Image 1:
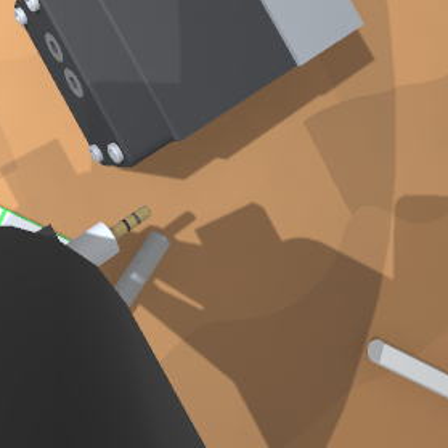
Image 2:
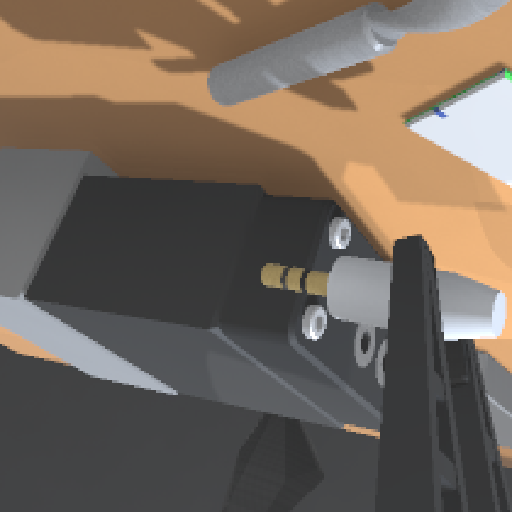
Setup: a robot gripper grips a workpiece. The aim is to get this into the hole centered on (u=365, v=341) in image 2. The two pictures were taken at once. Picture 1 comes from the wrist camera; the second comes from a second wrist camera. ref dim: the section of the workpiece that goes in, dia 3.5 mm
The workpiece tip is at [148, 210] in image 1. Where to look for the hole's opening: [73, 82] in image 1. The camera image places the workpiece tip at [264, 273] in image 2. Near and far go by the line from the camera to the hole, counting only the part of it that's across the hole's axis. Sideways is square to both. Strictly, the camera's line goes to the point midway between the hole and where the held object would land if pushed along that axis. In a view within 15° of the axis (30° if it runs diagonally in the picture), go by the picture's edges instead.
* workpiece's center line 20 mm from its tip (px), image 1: [91, 249]
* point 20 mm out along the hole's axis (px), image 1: [15, 115]
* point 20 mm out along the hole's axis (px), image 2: [461, 357]
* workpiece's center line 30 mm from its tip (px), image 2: [440, 304]
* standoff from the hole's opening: 0.2 mm
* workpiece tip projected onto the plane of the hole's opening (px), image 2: [263, 273]
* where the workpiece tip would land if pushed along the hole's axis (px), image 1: [148, 209]

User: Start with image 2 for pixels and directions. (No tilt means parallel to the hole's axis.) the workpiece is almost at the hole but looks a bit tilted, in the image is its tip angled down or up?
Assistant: its tip is angled up.

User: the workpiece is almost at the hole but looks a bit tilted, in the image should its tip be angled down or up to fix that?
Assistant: its tip should be angled down.

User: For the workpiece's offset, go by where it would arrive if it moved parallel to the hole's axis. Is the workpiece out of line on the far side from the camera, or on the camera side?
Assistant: On the camera side, 41.0 mm.
